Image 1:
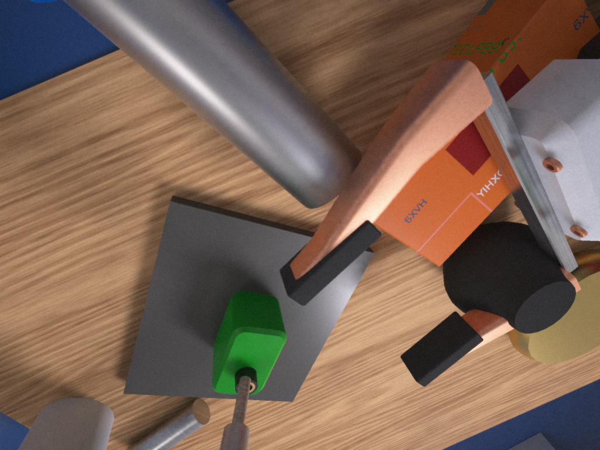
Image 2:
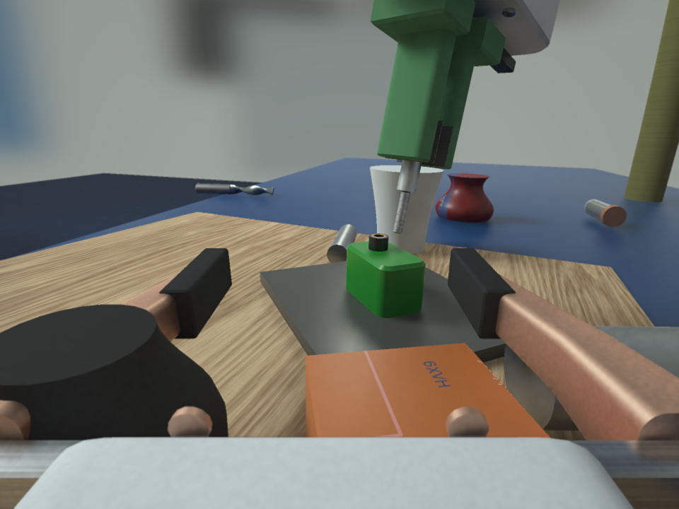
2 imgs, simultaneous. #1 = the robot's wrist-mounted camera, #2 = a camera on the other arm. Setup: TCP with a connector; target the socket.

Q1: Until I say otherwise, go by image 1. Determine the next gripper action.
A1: Tilt the connector's back end 12° right, pivoting on its leading end. Shift the connector 10.1 mm away from the camera. Then guide it straight in.
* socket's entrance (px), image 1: (246, 387)
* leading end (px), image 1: (245, 378)
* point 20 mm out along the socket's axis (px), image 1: (250, 442)
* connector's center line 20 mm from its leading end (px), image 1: (235, 436)
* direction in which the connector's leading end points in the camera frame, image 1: [0.00, -0.45, 0.89]
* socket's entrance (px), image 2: (378, 235)
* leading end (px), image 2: (397, 233)
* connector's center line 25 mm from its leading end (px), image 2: (409, 174)
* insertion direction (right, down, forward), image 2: [-0.03, 0.95, 0.31]
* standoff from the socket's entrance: 3.3 mm
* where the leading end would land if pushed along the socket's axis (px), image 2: (396, 240)
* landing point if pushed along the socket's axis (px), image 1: (245, 370)
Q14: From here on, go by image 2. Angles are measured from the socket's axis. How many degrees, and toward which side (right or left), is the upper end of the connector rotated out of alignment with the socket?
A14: 8° to the right
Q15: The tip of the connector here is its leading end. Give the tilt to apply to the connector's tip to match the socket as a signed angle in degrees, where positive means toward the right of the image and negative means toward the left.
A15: +8°
